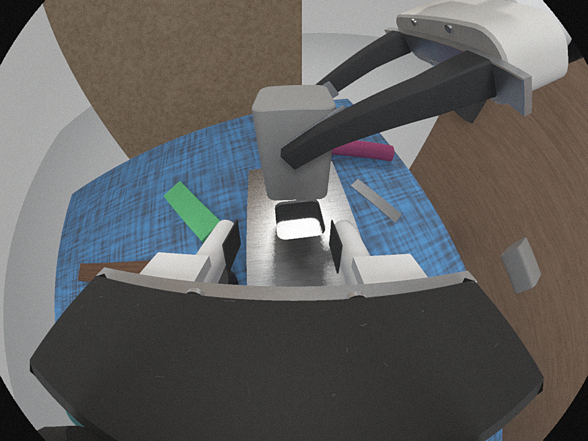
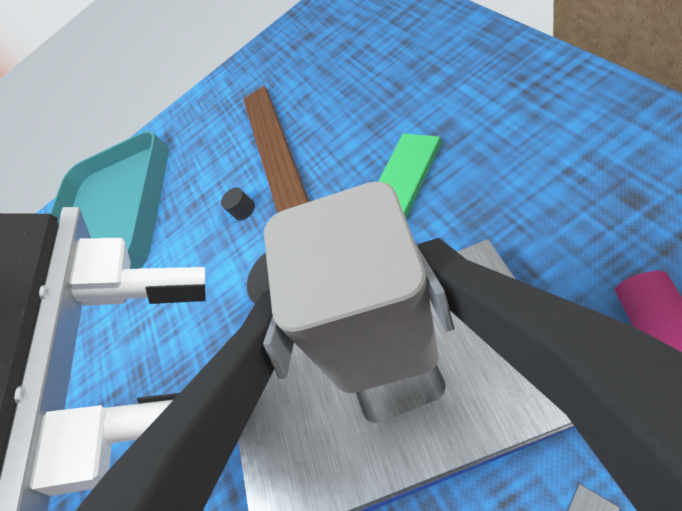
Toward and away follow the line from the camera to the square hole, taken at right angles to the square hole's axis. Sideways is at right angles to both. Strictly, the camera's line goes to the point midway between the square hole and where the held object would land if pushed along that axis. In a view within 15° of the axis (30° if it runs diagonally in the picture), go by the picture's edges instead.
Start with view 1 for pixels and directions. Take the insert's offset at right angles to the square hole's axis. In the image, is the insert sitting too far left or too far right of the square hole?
Left

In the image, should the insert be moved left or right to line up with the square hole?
Right

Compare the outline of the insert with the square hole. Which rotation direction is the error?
Clockwise

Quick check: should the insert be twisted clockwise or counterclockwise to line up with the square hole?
counterclockwise
